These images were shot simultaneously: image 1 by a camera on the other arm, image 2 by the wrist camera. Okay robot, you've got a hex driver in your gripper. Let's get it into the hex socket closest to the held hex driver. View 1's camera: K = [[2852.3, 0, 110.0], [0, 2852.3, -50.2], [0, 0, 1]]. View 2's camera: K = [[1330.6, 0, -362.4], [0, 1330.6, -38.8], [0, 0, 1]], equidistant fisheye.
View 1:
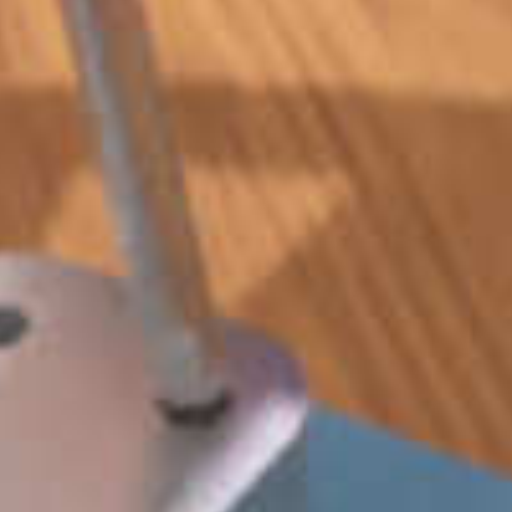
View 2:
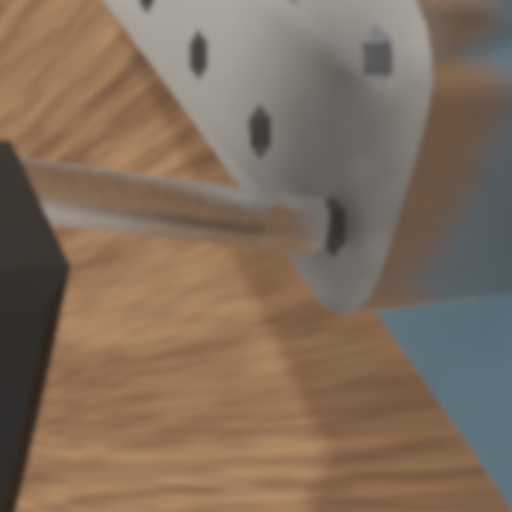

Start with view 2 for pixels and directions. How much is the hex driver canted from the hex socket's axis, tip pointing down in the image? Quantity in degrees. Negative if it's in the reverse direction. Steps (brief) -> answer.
Tip at x=319, y=226
30 mm back along its center line: x=111, y=200
If it were straight, that would be at x=108, y=240
The difference has a component of 39.2 px up in the image
At about 8.1 px/mm, that's 39.2 / 8.1 = 4.8 mm
Its rear end leans asin(4.8 / 30) = 9° that way, so its tip points down in the image
Final answer: 9
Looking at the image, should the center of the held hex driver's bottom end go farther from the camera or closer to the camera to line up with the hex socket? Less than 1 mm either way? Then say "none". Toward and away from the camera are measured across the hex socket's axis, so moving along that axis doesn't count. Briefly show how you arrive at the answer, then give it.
View 2: tip at x=319, y=226, hex socket at x=332, y=226
View 1: tip at x=194, y=386, hex socket at x=195, y=403
Let g be the gap along the axis, d the offset away from view 2's camera, and s the offset downward in view 2
s ≈ -0.1 mm
In view 2 it looks 1.8 mm out along the axis: 0.87 g + 0.5 d = 1.8
In view 1 it looks 1.7 mm out along the axis: 0.77 g - 0.64 d + 0.02 s = 1.7
Solving: g = 2.1 mm, d = -0.1 mm
Final answer: none
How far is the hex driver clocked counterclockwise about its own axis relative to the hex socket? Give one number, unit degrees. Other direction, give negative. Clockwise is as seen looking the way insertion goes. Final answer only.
0
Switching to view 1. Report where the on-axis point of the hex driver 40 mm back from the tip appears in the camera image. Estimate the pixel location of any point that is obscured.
x=112, y=53
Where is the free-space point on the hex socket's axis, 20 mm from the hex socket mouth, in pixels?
x=189, y=240
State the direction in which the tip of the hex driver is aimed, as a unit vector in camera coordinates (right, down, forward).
[0.20, 0.84, 0.50]
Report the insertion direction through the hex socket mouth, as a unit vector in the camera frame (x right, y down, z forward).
[0.04, 0.86, 0.51]
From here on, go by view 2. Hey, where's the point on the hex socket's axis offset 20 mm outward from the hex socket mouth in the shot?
x=197, y=235
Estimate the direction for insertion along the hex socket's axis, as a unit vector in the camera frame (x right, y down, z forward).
[1.00, 0.00, 0.00]
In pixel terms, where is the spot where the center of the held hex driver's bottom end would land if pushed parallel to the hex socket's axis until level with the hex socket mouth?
x=333, y=225
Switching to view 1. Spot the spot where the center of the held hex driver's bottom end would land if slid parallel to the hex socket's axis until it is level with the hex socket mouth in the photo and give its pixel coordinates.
x=195, y=402
